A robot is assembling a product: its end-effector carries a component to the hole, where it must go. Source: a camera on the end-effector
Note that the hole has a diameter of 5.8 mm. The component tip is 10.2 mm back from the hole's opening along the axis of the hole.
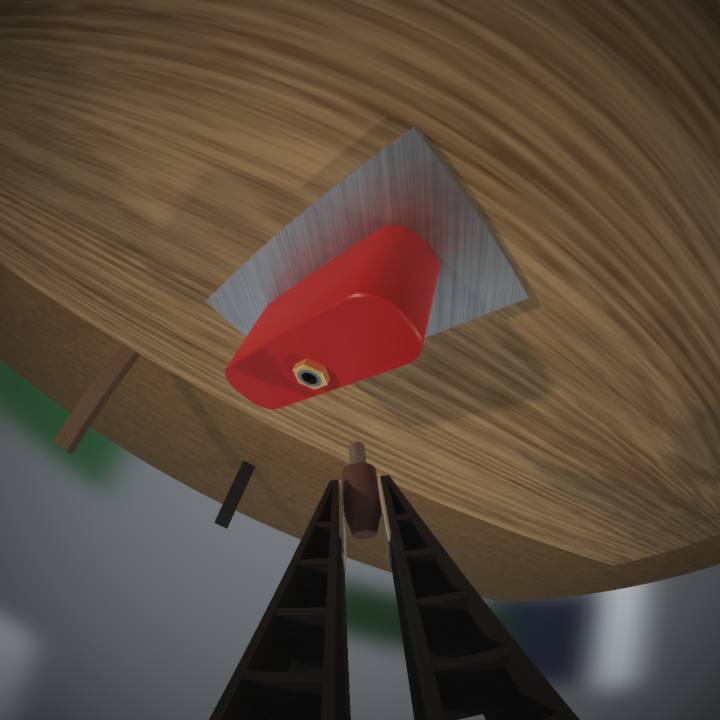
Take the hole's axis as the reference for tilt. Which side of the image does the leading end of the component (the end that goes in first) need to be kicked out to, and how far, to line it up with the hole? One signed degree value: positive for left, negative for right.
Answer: -18.0°
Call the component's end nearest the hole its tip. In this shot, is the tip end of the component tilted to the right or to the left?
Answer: It's tilted to the left.
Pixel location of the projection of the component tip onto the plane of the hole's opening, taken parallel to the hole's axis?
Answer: [364, 420]
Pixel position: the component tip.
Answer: [356, 444]
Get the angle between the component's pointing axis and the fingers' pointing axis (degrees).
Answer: 27.3°
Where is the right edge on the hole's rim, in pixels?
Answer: [317, 381]
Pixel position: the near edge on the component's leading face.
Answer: [357, 441]
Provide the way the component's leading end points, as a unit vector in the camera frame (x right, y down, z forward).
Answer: [-0.07, -0.68, 0.73]
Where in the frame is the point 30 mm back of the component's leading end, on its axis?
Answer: [363, 524]
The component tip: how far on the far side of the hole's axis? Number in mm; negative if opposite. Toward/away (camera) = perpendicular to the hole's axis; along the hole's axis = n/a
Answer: +12.4
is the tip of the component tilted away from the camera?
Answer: yes
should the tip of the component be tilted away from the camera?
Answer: no
